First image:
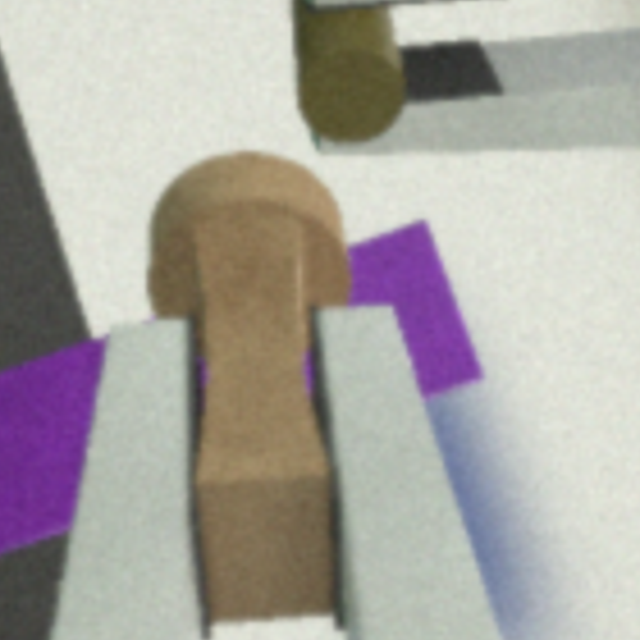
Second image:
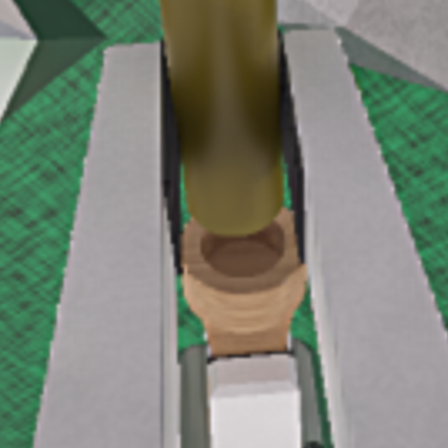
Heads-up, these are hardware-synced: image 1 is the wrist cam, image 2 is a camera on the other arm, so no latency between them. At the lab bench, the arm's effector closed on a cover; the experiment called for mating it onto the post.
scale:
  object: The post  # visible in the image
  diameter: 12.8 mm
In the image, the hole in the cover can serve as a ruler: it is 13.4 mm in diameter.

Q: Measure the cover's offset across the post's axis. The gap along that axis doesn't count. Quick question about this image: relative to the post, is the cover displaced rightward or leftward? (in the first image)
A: It's displaced leftward.

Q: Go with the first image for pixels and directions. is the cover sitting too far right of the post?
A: no

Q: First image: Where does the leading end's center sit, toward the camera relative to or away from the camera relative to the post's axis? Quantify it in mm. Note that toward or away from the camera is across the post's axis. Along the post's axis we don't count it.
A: 0 mm

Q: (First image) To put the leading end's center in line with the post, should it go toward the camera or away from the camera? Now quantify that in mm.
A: 0 mm

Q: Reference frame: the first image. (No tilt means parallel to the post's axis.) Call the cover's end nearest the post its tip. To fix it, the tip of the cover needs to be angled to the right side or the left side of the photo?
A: It needs to be angled to the right side.

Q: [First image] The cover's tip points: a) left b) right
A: a
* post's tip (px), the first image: (351, 97)
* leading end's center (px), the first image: (246, 234)
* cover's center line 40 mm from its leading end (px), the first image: (264, 507)
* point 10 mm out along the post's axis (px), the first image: (356, 141)
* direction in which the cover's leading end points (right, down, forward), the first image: [-0.09, -0.58, 0.81]
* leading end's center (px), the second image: (243, 242)
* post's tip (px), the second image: (235, 196)
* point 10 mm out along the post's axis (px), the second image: (239, 243)
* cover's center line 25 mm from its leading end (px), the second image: (247, 336)
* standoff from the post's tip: 26 mm
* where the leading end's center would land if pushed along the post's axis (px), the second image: (233, 127)
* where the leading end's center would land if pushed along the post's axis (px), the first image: (245, 106)

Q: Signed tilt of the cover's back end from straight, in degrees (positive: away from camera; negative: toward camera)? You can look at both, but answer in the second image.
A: -2°

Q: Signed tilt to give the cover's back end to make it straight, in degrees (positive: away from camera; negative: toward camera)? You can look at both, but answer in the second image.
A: +2°
